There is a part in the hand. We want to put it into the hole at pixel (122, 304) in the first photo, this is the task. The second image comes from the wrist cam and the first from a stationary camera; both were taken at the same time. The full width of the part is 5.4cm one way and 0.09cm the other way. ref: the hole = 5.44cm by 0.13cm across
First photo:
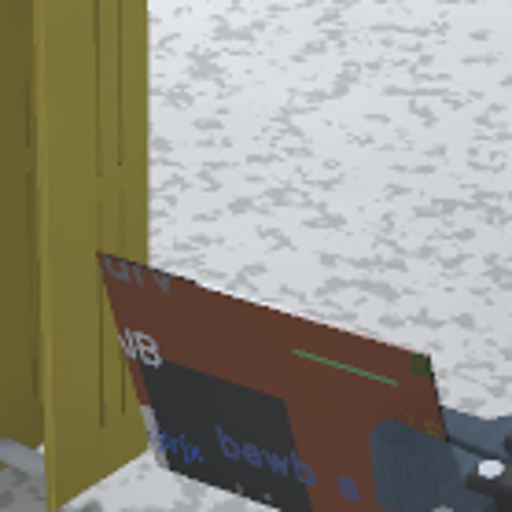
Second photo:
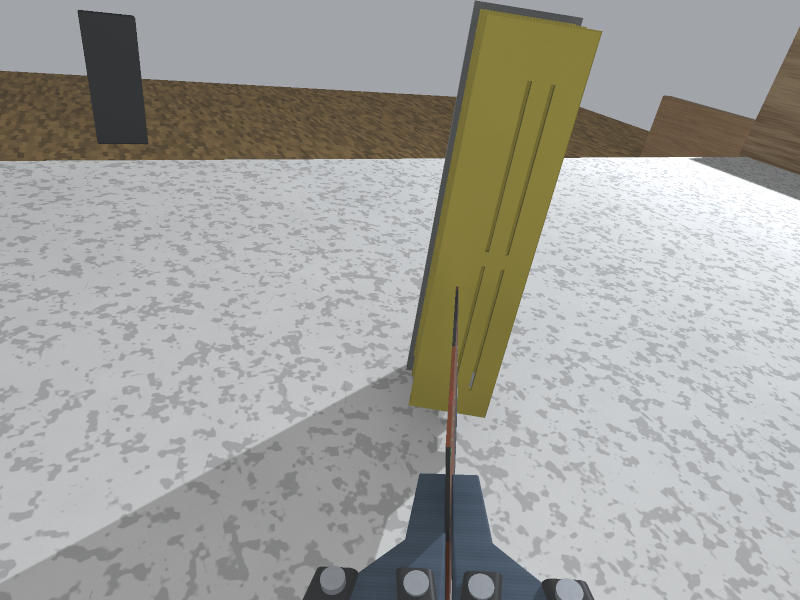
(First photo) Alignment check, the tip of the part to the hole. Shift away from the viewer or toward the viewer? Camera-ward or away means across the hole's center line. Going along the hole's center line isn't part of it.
Away
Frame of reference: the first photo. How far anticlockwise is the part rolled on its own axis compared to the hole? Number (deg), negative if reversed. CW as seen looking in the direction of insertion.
11
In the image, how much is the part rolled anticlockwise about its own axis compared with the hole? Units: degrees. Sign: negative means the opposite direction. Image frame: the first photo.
11
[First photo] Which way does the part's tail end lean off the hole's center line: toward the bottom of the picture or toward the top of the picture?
Up
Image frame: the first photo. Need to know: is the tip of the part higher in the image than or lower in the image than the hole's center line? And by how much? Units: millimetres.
10 mm lower
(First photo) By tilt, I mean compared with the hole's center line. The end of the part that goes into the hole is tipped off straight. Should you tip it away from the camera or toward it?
toward
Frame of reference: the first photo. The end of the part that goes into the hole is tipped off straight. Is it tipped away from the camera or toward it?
away
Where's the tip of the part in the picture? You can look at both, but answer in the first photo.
[127, 361]
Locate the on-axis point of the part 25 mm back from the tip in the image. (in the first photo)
[217, 391]
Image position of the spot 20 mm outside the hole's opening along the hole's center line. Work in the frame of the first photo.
[196, 336]
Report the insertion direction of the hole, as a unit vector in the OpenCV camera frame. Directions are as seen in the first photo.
[-0.79, -0.35, 0.50]
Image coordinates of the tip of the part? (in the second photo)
[456, 357]
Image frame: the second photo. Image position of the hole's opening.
[485, 334]
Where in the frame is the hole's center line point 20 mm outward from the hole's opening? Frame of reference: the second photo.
[488, 367]
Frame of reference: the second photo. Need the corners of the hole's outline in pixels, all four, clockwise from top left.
[500, 271], [503, 272], [471, 388], [468, 388]
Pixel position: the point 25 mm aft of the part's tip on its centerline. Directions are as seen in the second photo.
[454, 395]
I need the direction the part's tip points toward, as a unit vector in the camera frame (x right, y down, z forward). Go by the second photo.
[0.12, -0.37, 0.92]
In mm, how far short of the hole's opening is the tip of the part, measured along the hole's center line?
10 mm
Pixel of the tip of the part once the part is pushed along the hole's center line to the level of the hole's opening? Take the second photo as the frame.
[456, 341]
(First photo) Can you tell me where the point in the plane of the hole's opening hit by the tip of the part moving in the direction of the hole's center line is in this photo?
[91, 345]
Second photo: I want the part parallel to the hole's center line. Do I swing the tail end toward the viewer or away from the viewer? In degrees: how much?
8 degrees away
